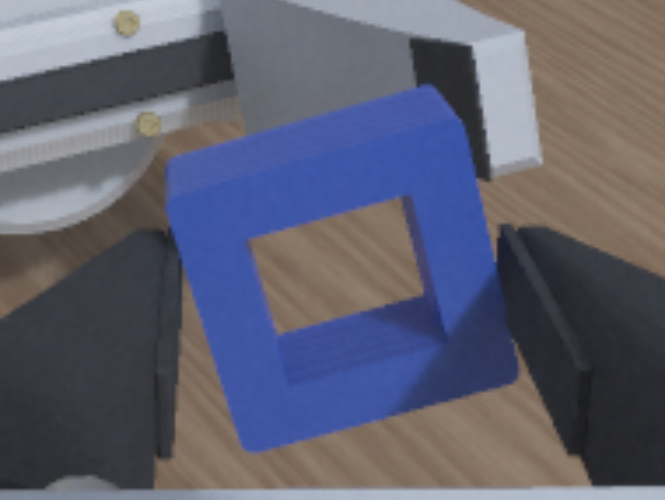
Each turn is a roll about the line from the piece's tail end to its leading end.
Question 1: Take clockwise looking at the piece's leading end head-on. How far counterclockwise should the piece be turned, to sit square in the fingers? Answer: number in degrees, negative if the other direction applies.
+15.3

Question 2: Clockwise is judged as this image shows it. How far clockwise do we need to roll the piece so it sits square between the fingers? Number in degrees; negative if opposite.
+15.3

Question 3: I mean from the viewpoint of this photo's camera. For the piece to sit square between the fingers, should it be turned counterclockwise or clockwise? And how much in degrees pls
15.3° clockwise

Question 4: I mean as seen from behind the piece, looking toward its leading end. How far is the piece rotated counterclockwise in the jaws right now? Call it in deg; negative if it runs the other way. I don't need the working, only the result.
+15.3
